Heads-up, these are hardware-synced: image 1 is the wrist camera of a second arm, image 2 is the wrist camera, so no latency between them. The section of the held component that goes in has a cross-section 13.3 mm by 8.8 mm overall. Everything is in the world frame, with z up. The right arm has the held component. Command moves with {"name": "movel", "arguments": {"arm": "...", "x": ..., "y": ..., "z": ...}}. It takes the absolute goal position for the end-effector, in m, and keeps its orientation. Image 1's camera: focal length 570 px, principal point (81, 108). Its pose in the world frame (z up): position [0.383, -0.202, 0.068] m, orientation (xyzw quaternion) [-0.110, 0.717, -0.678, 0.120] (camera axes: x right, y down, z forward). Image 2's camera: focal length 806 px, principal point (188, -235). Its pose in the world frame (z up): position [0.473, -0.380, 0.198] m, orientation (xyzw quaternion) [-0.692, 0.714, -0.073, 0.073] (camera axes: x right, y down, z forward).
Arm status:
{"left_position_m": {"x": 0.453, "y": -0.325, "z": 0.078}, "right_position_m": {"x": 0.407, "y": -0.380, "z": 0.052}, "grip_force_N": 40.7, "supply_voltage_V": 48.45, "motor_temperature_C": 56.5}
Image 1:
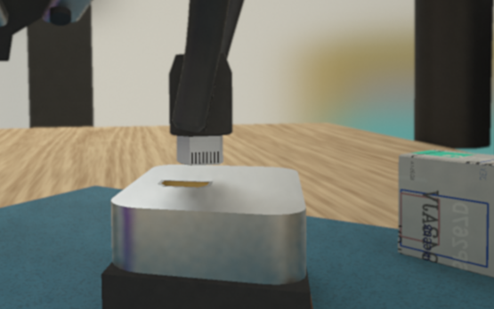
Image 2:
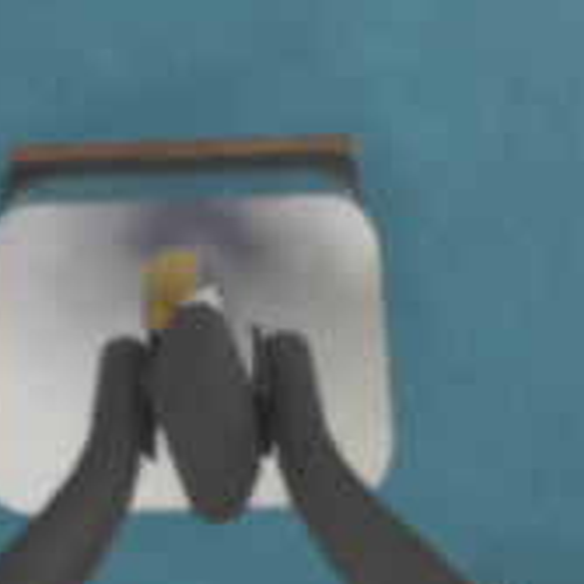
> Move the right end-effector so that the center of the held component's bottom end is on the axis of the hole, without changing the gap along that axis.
{"name": "movel", "arguments": {"arm": "right", "x": 0.411, "y": -0.374, "z": 0.052}}

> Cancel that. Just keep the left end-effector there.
{"name": "movel", "arguments": {"arm": "left", "x": 0.453, "y": -0.325, "z": 0.078}}

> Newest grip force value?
40.7 N
